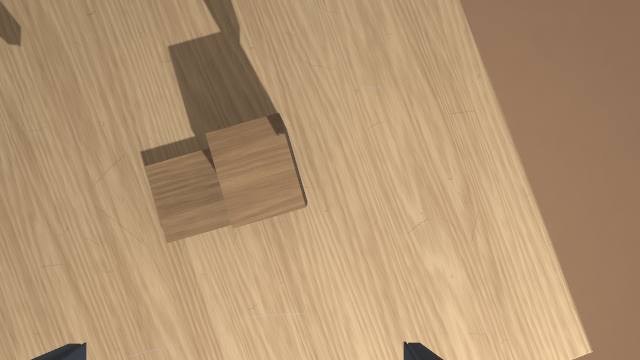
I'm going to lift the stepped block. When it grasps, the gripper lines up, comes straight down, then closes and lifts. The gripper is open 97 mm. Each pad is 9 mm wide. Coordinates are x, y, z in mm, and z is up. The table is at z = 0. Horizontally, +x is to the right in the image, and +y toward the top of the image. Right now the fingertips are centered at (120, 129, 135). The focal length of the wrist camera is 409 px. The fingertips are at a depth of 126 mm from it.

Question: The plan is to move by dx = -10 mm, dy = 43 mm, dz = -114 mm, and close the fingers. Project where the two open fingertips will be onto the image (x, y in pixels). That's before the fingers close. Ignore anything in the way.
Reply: (177, 201) and (343, 202)

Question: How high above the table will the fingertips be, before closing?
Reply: 21 mm

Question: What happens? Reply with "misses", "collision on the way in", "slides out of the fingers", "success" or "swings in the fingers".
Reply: success

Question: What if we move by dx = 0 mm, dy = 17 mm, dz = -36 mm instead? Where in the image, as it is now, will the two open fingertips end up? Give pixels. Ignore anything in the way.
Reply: (137, 274) and (383, 274)

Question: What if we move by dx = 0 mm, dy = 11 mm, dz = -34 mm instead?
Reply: (135, 291) and (384, 291)

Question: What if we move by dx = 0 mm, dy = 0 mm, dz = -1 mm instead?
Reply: (89, 356) and (402, 355)
